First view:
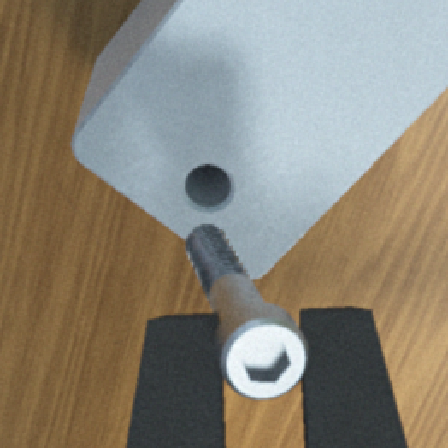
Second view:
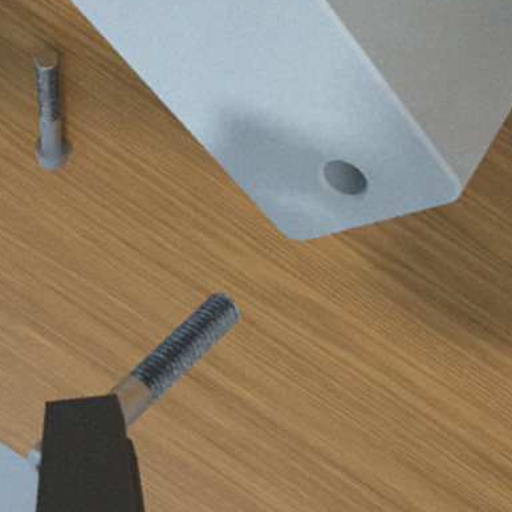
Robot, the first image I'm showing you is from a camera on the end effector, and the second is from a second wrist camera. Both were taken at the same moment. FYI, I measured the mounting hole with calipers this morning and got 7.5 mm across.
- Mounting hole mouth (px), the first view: (207, 187)
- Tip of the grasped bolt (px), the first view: (206, 243)
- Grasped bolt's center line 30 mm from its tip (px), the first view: (248, 326)
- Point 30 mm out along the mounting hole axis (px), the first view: (204, 281)
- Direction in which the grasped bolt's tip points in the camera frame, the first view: [-0.19, -0.44, 0.88]
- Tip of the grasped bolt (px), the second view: (226, 306)
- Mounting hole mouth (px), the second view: (343, 181)
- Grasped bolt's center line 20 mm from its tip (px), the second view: (140, 388)
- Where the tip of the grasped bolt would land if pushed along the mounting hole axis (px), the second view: (315, 167)
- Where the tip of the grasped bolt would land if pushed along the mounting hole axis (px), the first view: (209, 158)

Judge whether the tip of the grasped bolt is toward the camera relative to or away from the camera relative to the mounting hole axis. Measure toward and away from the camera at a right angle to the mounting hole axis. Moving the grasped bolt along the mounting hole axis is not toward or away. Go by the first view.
Toward

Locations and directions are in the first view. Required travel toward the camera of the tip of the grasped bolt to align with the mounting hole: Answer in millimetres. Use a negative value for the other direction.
-5.0

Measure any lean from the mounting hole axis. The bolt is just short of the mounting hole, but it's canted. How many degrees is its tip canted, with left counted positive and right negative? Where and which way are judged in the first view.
+10°

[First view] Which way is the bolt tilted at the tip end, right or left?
Left

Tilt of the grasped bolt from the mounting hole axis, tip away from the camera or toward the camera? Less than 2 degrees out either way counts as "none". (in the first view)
Away

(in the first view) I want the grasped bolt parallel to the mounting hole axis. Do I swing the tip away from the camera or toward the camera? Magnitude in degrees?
Toward, 10 degrees

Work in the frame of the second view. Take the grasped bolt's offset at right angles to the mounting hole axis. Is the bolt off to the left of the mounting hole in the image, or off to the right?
It's off to the left.

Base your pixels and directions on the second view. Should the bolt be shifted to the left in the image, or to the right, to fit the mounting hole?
It should be shifted to the right.
